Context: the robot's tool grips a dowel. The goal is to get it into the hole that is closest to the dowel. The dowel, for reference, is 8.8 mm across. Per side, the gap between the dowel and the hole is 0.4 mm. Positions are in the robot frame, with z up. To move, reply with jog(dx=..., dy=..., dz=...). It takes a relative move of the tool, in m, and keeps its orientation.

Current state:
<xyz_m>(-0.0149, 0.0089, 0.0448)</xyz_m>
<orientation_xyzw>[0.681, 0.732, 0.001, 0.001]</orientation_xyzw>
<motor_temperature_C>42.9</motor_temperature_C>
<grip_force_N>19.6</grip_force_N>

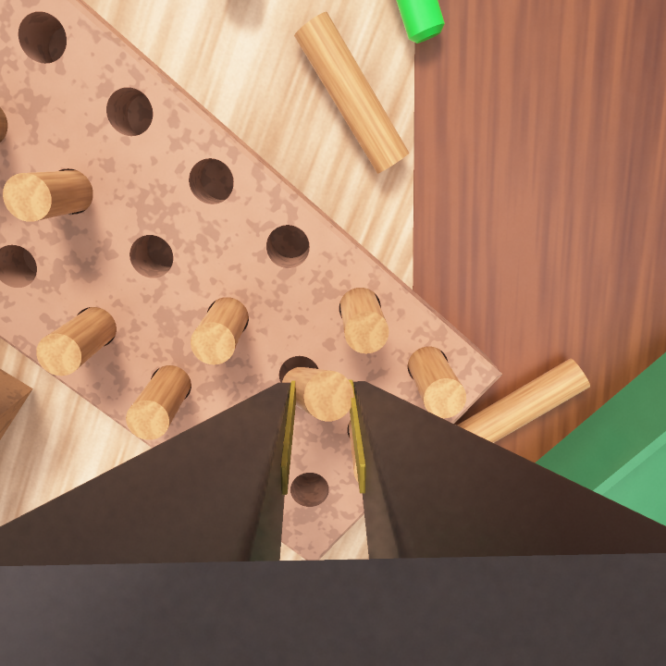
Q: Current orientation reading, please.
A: [0.681, 0.732, 0.001, 0.001]
